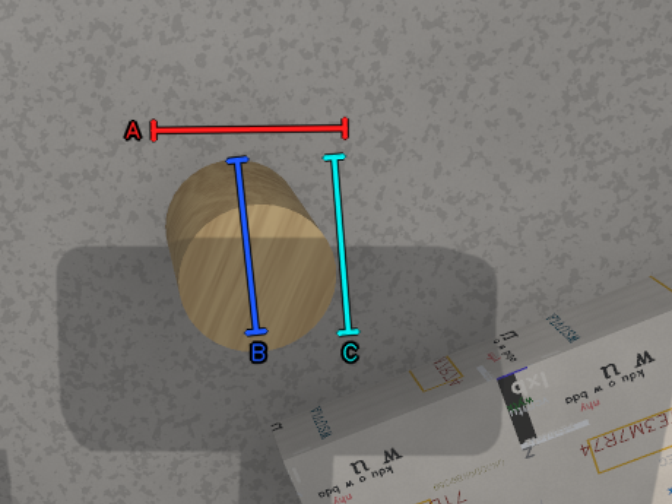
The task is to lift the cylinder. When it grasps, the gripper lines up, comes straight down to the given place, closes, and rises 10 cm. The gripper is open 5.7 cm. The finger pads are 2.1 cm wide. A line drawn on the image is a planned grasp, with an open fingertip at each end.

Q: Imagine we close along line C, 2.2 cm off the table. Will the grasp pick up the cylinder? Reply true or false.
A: false
